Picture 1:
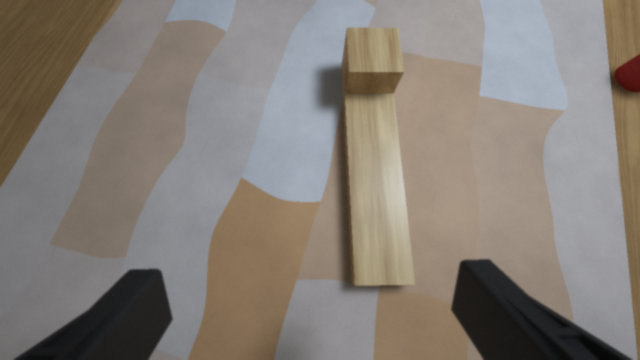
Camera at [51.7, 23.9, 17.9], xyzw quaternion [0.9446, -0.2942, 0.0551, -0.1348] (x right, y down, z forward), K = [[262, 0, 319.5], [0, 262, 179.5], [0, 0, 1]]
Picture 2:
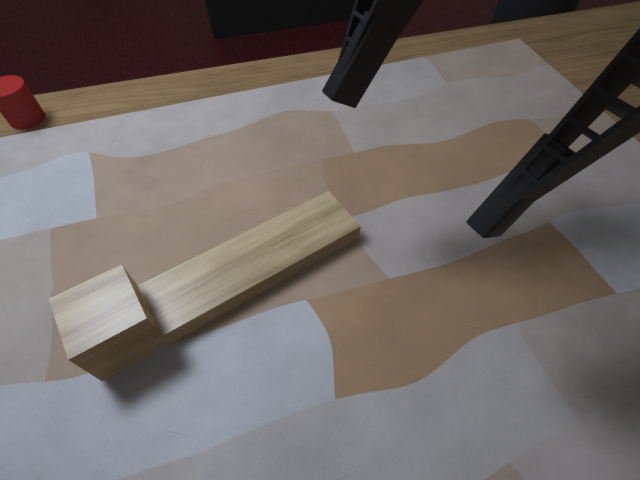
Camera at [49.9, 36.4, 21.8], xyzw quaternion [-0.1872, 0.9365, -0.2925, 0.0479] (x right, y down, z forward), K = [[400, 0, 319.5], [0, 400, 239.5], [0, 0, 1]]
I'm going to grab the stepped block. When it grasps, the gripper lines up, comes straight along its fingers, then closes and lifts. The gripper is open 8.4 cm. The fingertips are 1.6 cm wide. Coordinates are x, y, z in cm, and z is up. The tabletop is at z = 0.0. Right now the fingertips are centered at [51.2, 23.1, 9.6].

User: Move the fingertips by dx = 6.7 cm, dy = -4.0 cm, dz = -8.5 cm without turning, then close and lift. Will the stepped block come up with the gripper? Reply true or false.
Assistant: false

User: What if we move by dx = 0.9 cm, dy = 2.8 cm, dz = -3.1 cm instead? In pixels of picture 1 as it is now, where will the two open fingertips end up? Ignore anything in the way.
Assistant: [198, 214] and [390, 210]

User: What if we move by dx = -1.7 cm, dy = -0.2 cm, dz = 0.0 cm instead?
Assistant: [112, 340] and [414, 329]

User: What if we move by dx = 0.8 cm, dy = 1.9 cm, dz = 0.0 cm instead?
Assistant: [165, 225] and [431, 219]

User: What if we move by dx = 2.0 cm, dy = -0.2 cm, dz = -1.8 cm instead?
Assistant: [246, 259] and [472, 252]
